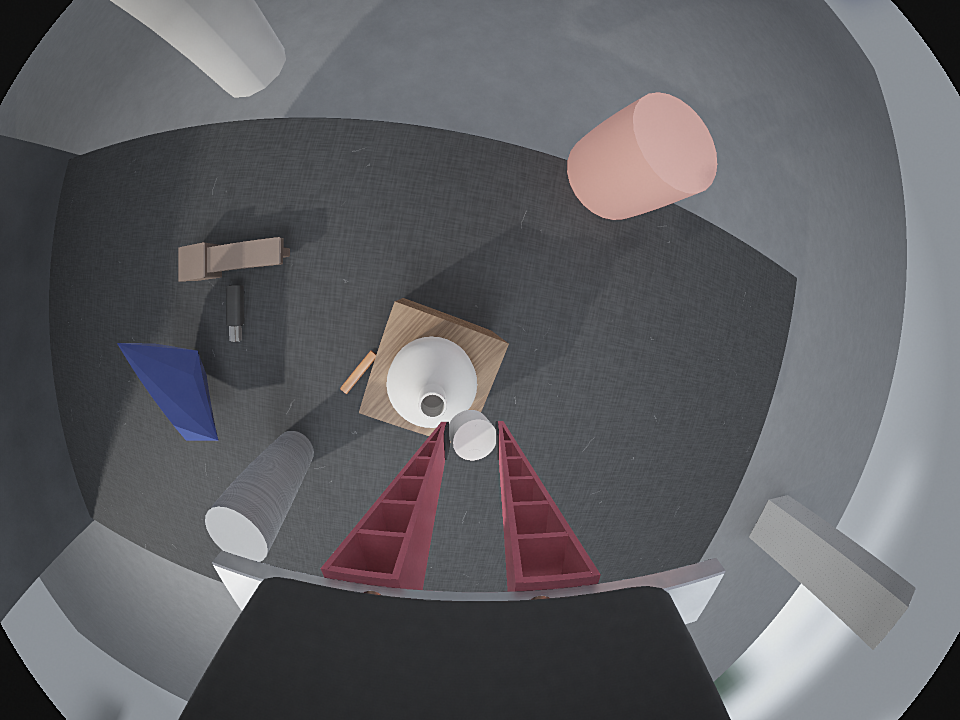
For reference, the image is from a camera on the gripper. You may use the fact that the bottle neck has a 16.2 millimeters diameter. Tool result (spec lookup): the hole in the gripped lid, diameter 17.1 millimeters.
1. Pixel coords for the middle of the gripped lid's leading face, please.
[468, 429]
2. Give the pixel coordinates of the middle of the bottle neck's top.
[432, 406]
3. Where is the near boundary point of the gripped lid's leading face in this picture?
[465, 410]
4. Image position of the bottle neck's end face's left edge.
[418, 408]
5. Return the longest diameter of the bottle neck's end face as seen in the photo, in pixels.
29 px
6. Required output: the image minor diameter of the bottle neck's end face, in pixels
27 px
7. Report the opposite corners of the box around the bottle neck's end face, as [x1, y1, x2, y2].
[418, 392, 446, 419]
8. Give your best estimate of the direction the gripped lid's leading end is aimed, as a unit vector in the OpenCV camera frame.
[-0.30, -0.24, 0.92]
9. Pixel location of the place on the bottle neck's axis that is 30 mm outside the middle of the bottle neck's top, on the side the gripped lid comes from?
[433, 427]
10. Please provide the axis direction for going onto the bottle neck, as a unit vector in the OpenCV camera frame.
[-0.15, -0.23, 0.96]
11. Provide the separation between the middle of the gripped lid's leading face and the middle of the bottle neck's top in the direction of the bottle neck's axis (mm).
22.3 mm
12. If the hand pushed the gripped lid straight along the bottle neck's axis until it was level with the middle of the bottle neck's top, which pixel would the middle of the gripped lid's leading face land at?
[463, 413]
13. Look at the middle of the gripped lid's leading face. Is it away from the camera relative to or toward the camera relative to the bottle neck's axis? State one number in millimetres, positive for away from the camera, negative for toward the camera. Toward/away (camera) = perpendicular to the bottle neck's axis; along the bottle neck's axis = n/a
+7.2
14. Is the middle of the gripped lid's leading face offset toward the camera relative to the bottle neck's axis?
No
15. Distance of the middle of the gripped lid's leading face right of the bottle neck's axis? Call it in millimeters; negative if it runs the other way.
+16.7
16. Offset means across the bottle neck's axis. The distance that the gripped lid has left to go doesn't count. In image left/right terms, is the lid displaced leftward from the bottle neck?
No
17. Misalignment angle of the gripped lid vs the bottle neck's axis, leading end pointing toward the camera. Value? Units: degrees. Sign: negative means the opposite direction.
+2
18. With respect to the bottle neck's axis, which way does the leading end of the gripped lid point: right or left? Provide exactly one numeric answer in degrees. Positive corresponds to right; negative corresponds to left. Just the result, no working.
-9
